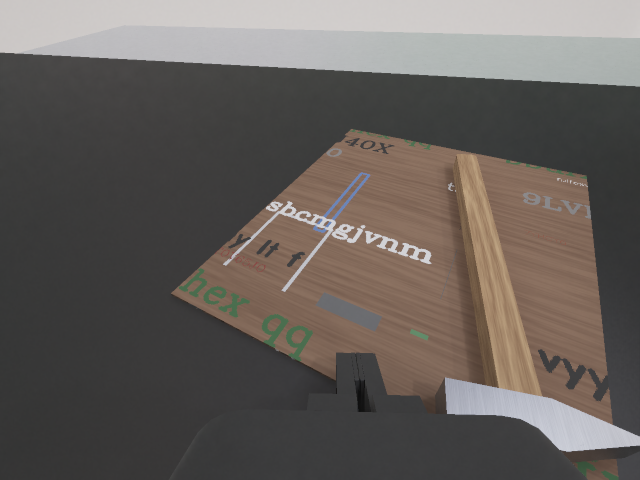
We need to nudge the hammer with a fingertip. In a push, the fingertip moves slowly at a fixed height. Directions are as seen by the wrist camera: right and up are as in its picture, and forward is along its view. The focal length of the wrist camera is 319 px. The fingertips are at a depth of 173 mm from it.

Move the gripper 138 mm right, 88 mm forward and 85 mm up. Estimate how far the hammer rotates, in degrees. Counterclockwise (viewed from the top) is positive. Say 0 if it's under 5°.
-21
